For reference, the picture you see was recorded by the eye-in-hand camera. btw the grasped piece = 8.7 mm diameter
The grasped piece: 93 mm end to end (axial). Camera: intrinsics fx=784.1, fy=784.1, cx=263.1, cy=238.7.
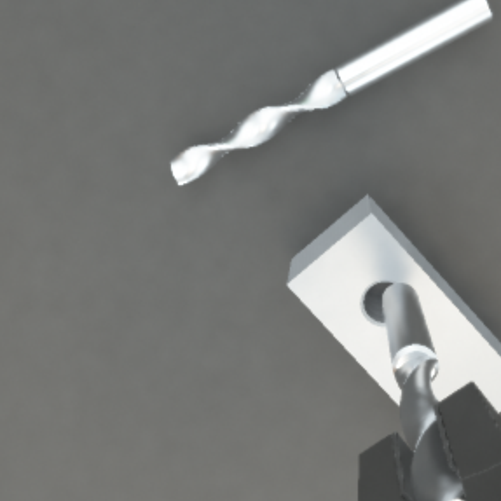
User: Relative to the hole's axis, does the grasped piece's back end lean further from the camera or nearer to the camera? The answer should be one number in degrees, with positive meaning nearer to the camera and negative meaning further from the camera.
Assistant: 0.6

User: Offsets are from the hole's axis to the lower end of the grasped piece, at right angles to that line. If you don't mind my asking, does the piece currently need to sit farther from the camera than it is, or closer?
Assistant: farther

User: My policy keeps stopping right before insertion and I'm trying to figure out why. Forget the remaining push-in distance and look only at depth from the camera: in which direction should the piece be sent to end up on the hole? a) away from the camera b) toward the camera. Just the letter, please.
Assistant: a

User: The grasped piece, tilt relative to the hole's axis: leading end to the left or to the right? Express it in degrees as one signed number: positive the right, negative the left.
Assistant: 0.3

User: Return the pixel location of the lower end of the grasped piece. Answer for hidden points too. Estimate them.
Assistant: (400, 299)

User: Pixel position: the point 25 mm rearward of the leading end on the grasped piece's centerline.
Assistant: (408, 336)

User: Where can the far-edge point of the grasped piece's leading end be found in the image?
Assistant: (402, 312)

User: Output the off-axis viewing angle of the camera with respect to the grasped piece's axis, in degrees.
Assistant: 18.6

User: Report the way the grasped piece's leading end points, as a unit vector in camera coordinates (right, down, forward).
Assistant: [0.10, -0.24, 0.97]

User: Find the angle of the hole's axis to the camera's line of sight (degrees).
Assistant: 19.2

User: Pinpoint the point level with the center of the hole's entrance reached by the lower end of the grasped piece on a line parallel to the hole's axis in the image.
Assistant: (396, 285)

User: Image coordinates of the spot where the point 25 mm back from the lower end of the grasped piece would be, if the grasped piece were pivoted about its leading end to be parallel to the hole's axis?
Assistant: (409, 337)

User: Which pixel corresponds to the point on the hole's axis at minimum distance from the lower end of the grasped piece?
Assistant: (387, 317)

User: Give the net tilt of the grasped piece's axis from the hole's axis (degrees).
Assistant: 0.6
